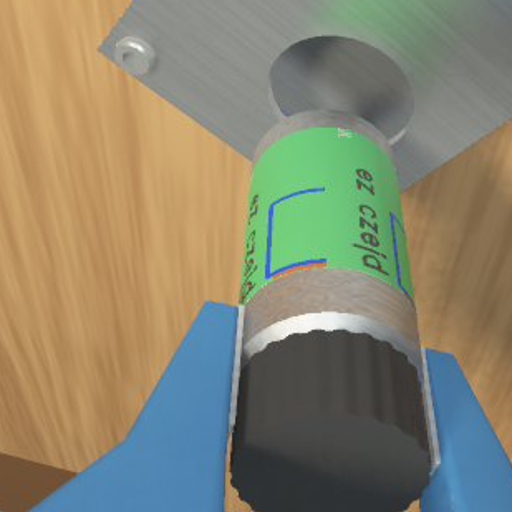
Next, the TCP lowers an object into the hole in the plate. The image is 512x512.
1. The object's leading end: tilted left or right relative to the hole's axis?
Left
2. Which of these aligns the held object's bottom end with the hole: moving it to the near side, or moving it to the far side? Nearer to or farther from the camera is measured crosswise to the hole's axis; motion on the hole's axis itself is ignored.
Near side
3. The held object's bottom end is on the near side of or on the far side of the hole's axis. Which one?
Far side
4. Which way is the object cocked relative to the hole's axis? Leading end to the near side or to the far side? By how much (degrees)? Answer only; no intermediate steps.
Far side, 12°
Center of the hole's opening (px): [339, 99]
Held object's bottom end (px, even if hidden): [323, 164]
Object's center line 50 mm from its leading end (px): [328, 398]
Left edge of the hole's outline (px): [268, 75]
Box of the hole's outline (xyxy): [267, 35, 413, 155]
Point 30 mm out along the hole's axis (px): [296, 229]
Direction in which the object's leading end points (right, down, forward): [0.00, -0.64, 0.77]
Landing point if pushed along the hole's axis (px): [332, 135]
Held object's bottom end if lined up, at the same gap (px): [330, 128]
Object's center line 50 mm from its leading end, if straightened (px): [239, 423]
